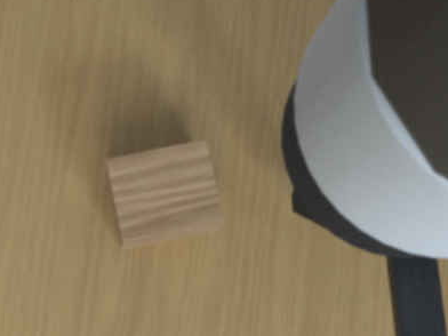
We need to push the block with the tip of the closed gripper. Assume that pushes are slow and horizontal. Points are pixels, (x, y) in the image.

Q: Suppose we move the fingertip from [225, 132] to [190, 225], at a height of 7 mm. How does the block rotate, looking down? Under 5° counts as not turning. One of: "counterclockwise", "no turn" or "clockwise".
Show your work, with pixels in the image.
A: In the image, it goes mostly down.
The center of mass is at [162, 196].
The push's line passes right of the center of mass.
Pushing down, right of the center of mass, turns it clockwise.
Answer: clockwise
